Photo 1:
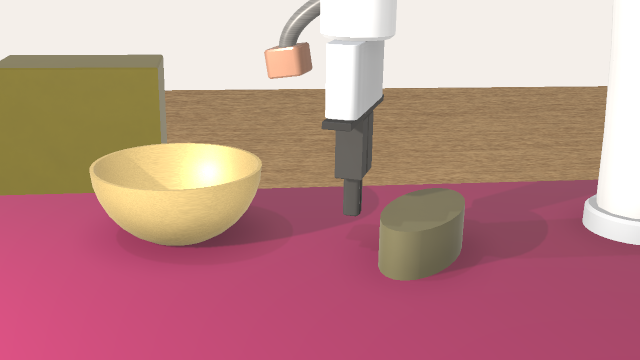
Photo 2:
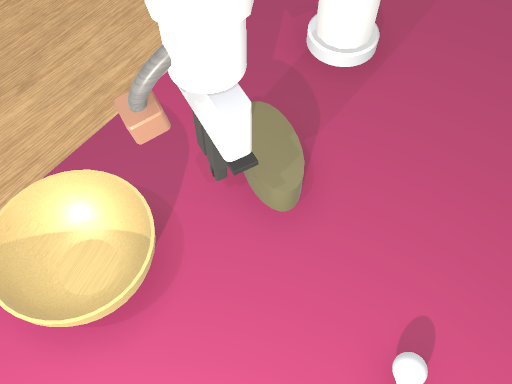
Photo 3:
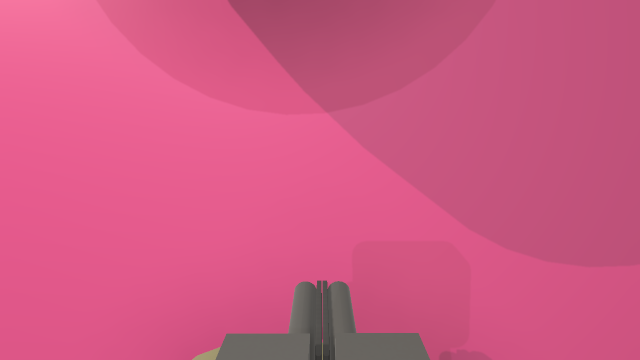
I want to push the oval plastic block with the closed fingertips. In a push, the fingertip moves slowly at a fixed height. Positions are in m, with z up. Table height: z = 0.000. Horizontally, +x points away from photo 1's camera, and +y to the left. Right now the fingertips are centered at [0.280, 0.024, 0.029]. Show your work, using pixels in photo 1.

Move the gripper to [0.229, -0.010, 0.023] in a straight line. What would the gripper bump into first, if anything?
Path of the gripper's tip: [352, 212] to [397, 243]
Height above the table: 0.029 m to 0.023 m
After 0.028 m, a finger hits the oval plastic block at [382, 211].
Answer: The oval plastic block
